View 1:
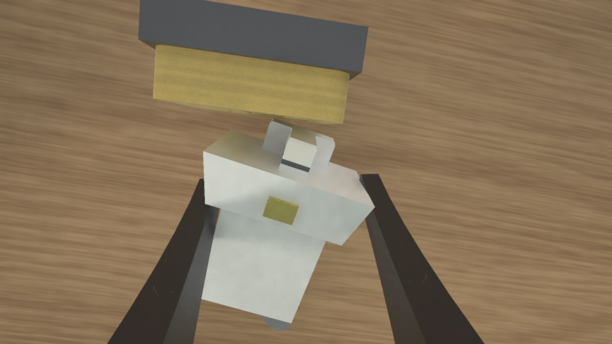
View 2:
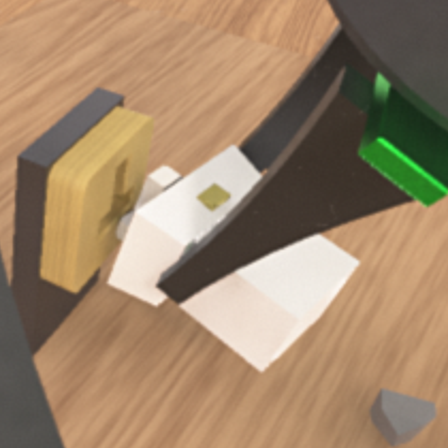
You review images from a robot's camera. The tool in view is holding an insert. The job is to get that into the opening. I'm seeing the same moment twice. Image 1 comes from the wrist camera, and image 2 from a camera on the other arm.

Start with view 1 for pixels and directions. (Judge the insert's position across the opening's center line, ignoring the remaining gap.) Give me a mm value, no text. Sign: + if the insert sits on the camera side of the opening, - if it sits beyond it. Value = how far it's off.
-7.3

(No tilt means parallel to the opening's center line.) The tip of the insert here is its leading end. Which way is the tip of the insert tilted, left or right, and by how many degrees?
Right, 11 degrees

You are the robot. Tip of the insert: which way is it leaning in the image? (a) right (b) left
a

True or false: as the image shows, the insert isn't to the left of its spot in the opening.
True

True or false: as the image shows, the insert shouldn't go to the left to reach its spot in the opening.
False

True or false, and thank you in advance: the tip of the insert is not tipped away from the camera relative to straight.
True
